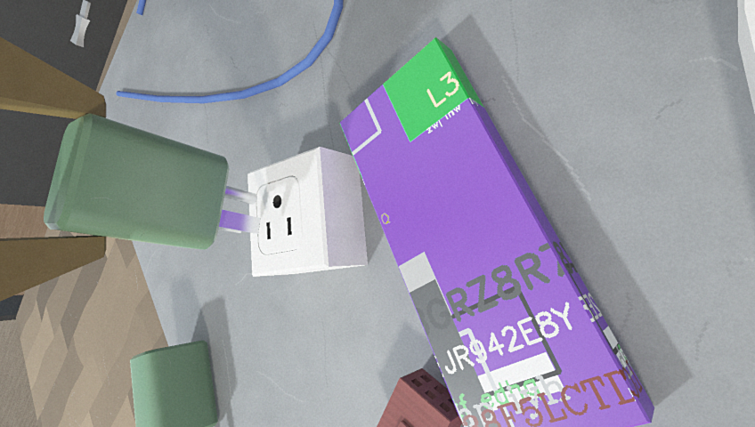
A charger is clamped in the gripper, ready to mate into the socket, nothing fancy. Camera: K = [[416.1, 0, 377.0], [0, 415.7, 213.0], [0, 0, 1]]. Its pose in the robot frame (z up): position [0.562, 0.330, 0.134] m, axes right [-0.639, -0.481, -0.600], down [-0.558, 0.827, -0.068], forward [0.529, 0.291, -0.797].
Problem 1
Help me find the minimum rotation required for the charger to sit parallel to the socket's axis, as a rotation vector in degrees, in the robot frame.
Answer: [-4, -8, 0]
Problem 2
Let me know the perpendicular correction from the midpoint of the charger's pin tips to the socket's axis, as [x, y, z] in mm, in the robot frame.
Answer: [-6.7, -3.8, 0.0]
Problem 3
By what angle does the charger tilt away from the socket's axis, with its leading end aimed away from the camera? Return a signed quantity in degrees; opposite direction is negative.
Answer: -5
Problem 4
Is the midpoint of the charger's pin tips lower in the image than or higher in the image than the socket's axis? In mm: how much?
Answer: 0.2 mm higher
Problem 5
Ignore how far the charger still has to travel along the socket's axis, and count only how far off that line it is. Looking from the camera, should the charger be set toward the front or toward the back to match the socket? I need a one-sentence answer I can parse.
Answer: It should be set toward the front.
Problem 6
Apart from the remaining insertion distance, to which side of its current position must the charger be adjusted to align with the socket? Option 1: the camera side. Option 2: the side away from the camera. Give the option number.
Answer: 1
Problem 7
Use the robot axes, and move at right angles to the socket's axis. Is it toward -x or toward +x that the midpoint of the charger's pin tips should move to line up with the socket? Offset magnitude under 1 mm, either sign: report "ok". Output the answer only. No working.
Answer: -x
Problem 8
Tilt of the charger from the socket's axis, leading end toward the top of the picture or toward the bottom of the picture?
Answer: Down
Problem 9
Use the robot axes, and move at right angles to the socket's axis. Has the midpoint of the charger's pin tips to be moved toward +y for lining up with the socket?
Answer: No
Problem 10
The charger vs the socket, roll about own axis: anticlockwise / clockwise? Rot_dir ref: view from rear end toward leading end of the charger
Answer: Clockwise
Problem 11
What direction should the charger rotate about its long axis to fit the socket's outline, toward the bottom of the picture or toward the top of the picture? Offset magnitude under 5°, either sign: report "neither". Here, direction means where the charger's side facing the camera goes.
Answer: Up
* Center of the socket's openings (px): (278,215)
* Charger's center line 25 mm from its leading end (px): (191,199)
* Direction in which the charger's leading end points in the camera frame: [0.65, 0.20, 0.74]
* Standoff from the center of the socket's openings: 6.8 mm
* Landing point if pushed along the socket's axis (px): (265,214)
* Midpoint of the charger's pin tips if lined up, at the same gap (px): (264,214)
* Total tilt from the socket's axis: 8°
